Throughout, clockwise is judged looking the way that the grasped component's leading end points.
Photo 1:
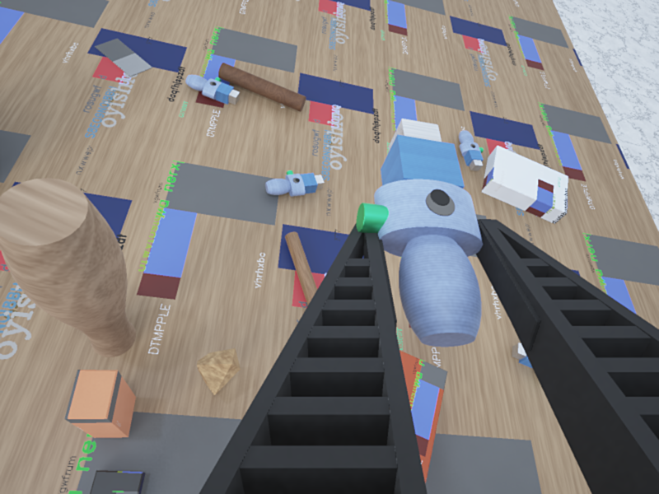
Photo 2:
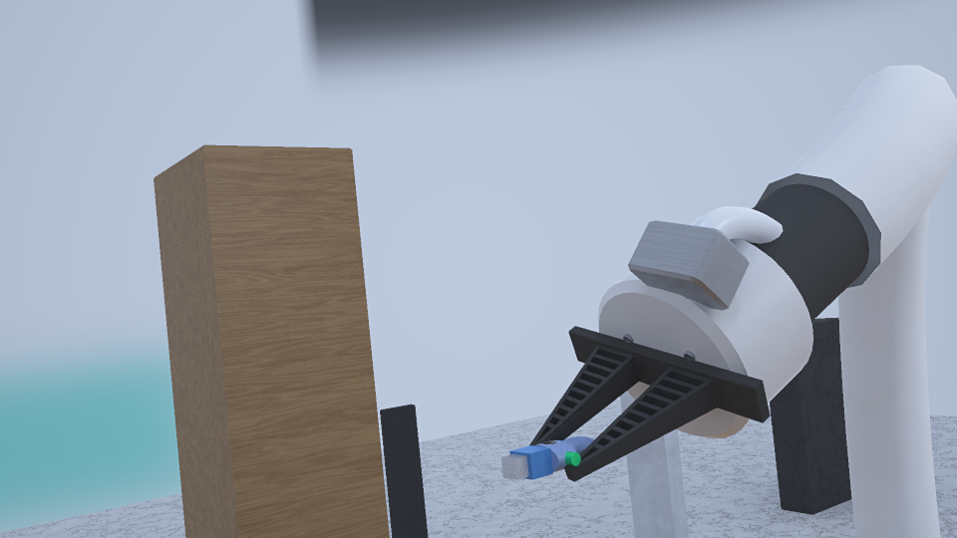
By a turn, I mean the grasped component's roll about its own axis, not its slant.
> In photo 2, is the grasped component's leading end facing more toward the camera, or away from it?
toward

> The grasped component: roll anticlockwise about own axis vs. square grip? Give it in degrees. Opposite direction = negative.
-14

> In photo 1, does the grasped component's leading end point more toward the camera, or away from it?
away
